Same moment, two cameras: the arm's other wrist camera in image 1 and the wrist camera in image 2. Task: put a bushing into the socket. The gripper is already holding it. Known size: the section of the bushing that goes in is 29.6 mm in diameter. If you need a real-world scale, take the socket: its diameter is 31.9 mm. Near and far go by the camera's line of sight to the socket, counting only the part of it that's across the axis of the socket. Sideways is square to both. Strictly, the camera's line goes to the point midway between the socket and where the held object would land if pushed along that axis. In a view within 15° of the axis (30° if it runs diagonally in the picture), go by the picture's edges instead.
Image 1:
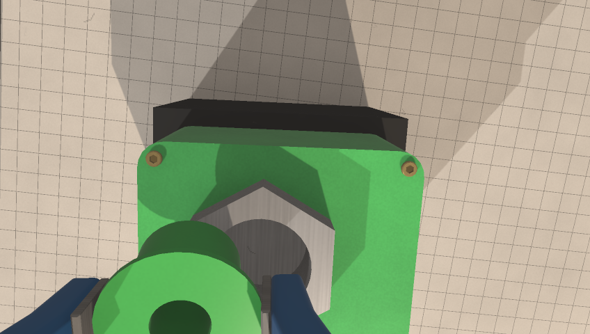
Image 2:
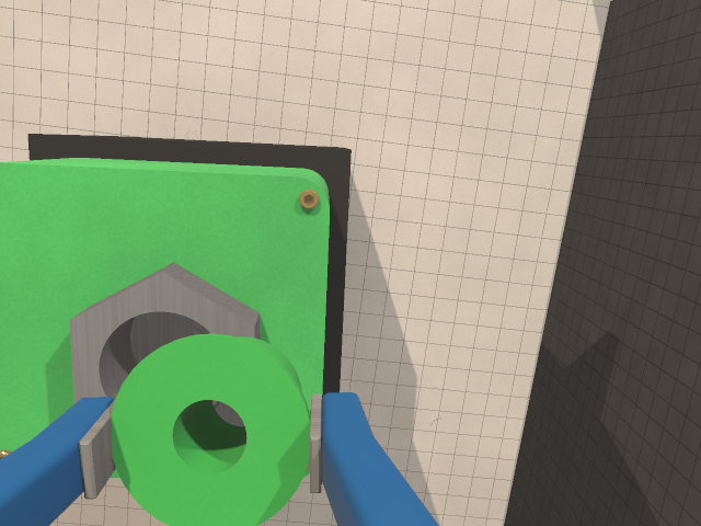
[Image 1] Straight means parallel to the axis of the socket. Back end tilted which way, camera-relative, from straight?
Away from the camera.
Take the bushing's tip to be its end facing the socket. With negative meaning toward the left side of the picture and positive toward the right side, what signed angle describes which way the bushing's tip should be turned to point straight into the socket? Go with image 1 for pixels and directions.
+7°
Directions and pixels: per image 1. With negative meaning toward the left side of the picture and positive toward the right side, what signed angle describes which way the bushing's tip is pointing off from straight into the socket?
-7°
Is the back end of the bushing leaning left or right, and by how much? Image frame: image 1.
Right, 7°
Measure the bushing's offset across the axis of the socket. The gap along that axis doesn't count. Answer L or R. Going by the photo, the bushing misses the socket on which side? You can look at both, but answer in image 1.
L
